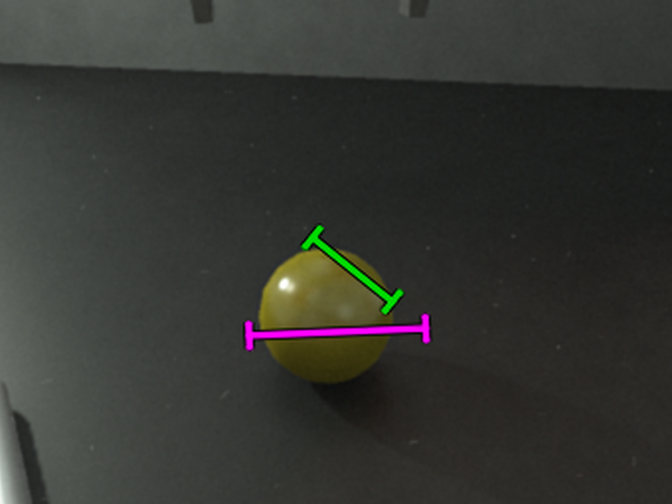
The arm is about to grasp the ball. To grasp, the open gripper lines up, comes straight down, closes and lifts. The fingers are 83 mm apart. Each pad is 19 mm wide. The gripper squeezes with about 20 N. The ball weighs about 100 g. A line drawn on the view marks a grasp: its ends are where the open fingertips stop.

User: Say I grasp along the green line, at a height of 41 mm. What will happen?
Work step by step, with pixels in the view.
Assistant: Open fingertips: (312, 237) and (392, 301)
Way in: a finger hits the ball at (380, 284).
Answer: A finger hits the ball on the way in.
